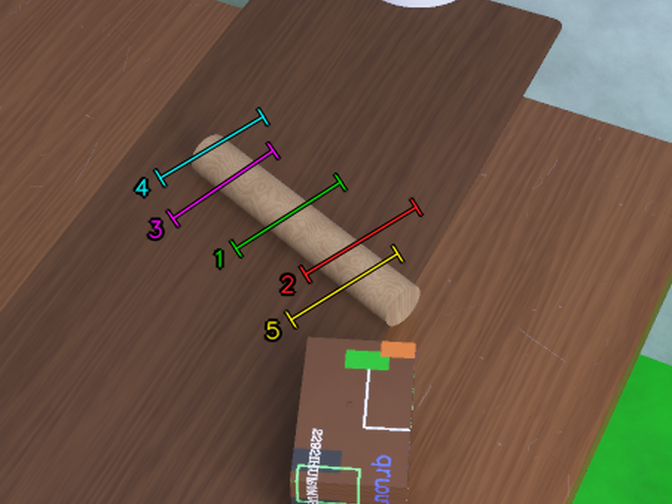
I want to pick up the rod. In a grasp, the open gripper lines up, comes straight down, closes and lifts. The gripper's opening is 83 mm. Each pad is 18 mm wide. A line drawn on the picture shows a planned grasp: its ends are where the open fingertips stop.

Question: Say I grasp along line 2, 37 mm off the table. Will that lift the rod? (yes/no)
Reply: no
